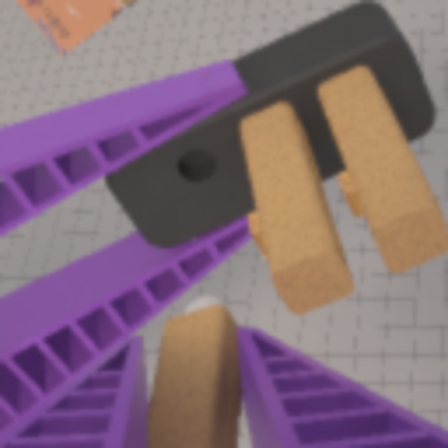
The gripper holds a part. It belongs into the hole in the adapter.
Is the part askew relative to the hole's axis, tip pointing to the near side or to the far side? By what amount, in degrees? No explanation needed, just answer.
far side, 2 degrees
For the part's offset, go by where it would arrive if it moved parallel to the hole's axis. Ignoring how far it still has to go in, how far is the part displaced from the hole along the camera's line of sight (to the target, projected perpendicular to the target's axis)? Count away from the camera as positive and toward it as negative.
+2.7 mm
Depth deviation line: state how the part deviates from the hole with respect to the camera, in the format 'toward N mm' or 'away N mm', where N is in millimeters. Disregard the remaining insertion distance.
away 2.7 mm
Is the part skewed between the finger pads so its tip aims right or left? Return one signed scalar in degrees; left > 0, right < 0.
-9
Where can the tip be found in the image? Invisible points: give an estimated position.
[209, 308]
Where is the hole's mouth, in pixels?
[197, 166]
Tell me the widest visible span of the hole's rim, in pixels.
39 px
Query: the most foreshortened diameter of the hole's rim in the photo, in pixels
33 px
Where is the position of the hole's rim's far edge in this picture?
[198, 182]
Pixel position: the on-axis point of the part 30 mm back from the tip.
[195, 410]
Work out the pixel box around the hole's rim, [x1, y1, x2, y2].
[177, 149, 216, 182]
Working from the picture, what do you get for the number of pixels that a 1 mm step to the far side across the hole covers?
3.1
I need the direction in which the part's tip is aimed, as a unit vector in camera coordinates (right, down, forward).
[0.10, -0.55, 0.83]
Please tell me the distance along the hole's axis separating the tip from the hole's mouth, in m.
0.0535 m
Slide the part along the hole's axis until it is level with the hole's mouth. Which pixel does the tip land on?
[193, 174]
